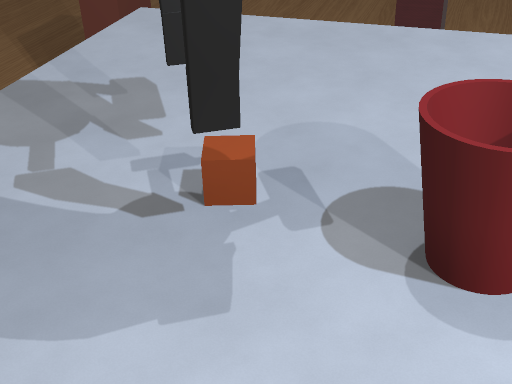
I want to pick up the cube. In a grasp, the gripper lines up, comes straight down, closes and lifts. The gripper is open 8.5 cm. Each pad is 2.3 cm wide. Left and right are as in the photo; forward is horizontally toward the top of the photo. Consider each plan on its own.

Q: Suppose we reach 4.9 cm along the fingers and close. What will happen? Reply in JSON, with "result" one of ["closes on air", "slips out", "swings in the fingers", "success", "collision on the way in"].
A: {"result": "success"}

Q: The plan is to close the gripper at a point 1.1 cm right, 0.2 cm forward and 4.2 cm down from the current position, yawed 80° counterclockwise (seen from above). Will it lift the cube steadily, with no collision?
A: Yes.

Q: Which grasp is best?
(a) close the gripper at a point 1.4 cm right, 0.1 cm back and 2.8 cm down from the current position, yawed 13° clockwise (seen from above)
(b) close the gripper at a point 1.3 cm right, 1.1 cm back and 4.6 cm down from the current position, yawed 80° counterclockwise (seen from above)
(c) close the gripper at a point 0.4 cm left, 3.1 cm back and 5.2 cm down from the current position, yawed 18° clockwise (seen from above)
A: (b)
